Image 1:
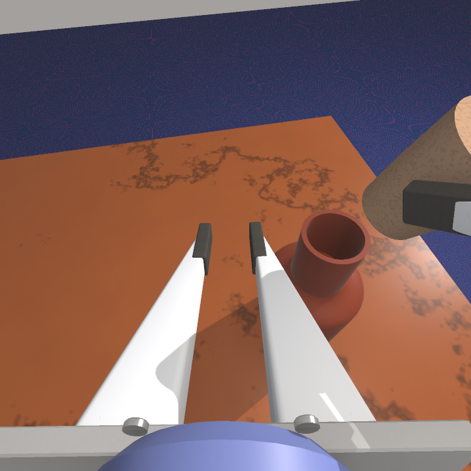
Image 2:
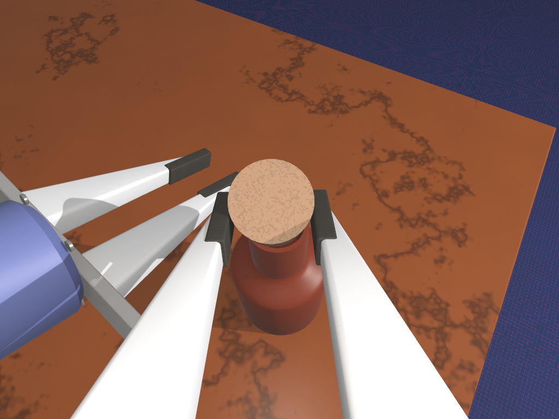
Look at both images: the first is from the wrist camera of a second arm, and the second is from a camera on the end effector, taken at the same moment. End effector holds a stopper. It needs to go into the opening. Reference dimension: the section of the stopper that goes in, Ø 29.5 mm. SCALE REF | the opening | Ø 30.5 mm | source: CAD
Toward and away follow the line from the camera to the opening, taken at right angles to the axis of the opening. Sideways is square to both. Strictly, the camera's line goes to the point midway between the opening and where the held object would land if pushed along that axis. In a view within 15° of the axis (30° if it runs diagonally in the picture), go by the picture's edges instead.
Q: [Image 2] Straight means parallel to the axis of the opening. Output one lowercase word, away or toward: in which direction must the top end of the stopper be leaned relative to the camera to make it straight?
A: away

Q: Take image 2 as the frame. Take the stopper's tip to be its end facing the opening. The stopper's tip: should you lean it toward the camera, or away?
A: toward

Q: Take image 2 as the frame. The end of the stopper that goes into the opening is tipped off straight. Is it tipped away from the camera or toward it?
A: away

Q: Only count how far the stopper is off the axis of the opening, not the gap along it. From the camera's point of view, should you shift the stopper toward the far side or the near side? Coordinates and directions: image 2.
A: The far side

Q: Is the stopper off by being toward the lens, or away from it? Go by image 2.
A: Toward the lens, 15.8 mm.

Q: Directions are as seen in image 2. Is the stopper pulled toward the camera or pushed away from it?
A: pulled

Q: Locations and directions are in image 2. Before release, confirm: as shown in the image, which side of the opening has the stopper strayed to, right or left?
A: Left
